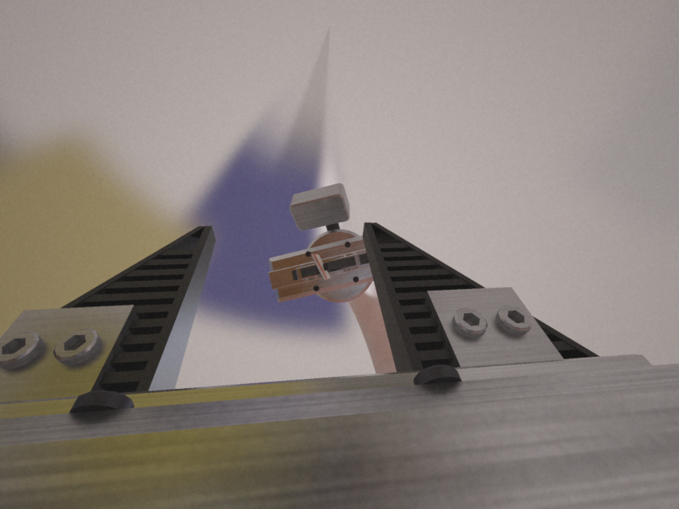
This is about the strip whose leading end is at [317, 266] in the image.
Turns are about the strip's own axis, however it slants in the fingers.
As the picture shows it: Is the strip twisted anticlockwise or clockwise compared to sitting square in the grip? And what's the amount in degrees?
14.3° anticlockwise
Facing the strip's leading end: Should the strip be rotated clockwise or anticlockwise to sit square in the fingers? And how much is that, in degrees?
14.3° clockwise
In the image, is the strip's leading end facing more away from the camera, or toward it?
toward
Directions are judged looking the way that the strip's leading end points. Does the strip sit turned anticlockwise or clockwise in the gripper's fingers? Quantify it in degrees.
14.3° clockwise
